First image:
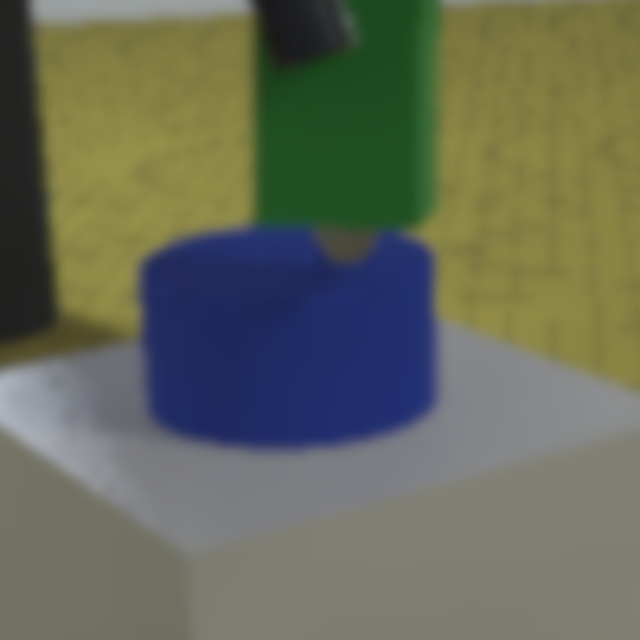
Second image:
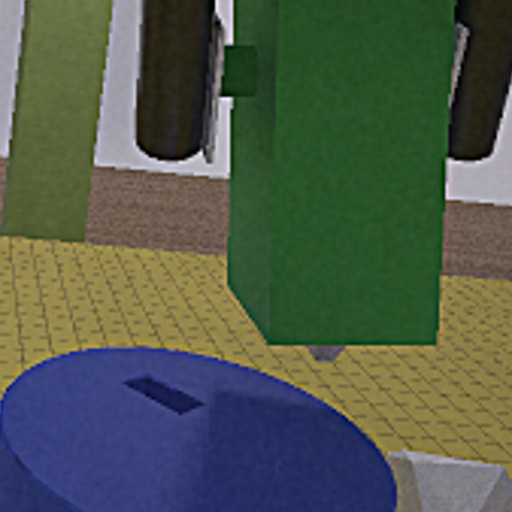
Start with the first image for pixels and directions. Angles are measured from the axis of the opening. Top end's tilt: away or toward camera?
away
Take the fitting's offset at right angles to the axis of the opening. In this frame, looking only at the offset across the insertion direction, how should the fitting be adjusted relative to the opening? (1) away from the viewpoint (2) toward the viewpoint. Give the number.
1
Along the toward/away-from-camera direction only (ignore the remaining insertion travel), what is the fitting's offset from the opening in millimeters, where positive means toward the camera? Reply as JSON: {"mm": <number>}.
{"mm": 21}
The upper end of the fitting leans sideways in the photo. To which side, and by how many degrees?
Right, 3°
